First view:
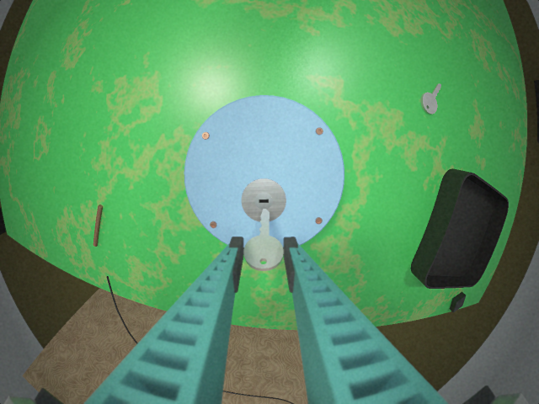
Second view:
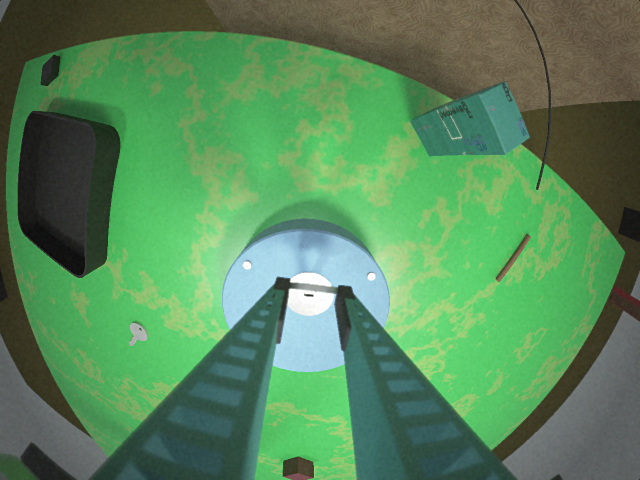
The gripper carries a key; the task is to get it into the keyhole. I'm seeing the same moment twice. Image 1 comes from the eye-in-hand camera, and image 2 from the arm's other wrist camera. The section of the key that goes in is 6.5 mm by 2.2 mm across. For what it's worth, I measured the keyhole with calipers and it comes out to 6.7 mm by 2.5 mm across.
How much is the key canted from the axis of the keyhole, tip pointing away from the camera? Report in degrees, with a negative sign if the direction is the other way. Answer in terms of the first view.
-30

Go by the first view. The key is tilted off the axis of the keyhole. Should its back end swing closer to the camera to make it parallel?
yes

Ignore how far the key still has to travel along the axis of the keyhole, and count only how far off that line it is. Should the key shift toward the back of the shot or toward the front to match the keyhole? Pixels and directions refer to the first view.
Toward the front

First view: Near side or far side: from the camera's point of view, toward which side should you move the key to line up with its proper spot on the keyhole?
Near side
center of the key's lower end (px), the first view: (264, 209)
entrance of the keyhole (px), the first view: (263, 201)
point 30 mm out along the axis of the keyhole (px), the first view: (263, 214)
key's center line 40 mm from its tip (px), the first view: (263, 261)
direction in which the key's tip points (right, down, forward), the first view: [0.00, -0.70, 0.71]
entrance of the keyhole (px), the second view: (308, 295)
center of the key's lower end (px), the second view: (308, 290)
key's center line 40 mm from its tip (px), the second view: (315, 288)
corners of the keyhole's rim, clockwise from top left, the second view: (303, 293), (314, 294), (313, 297), (303, 296)
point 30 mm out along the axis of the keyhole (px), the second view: (308, 322)
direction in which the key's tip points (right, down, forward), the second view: [-0.12, 0.23, 0.97]
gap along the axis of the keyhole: 3.5 mm
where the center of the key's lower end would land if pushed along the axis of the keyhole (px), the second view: (308, 287)
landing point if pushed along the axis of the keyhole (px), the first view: (264, 208)
